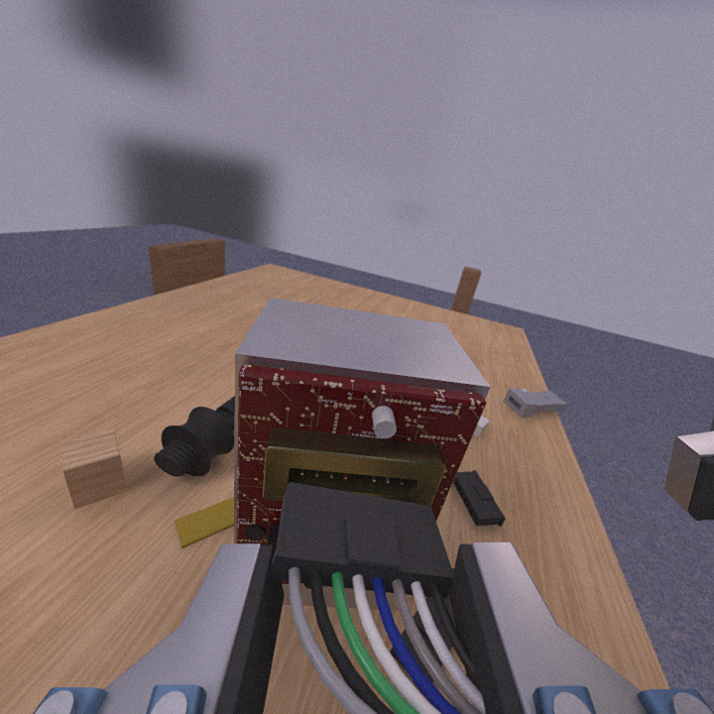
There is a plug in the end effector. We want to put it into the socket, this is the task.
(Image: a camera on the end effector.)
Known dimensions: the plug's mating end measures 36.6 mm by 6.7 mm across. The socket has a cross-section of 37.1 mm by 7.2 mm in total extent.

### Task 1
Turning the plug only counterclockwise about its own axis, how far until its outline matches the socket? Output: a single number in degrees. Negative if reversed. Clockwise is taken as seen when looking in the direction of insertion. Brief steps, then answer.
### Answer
Across its leading end, its midline runs from (285, 490) to (426, 514)
Matched to the socket, that would run from (283, 499) to (430, 506)
So it's rolled about 9° clockwise
Answer: 9
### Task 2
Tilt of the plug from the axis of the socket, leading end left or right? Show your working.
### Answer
Leading end at (359, 503)
10 mm back along its center line: (363, 541)
If it were straight, that would be at (361, 542)
The difference has a component of 2.2 px right
At about 4.57 px/mm, that's 2.2 / 4.57 = 0.5 mm
Its back end leans asin(0.5 / 10) = 3° that way, so its leading end points left
Answer: Left
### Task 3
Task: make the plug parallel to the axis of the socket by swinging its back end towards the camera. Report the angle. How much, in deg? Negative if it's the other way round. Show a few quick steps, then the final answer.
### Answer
If it were straight, the plug would be seen about 52° from end-on
It's seen about 51° from end-on
Its back end leans 52 - 51 = 1° towards the camera, so its leading end points away from the camera
Answer: -1
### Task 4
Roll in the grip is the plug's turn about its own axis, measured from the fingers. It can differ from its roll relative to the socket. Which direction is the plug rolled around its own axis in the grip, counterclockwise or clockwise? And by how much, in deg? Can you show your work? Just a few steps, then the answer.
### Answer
Across its leading end, its midline runs from (285, 490) to (426, 514)
Square in the fingers, that would run from (284, 509) to (432, 496)
So it's rolled about 20° clockwise
Answer: Clockwise, 20°
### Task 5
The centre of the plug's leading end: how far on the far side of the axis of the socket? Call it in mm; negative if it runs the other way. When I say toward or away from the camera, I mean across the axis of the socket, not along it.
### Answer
-6.8
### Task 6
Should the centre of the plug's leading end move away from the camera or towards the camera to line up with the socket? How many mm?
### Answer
Away, 6.8 mm
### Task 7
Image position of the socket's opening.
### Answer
(353, 483)
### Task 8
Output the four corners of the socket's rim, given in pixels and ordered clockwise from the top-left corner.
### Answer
(289, 467), (418, 480), (412, 497), (287, 485)
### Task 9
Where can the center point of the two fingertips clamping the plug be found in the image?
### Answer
(366, 569)
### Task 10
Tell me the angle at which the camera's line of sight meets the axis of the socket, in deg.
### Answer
49°
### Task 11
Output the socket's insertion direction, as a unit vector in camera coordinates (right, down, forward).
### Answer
[-0.03, -0.46, 0.89]
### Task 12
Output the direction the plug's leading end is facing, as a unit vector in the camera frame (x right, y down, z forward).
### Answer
[-0.08, -0.44, 0.90]
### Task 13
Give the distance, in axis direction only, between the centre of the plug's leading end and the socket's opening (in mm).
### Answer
12.3 mm
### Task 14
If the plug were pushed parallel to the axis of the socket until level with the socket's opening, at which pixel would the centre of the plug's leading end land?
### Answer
(357, 465)
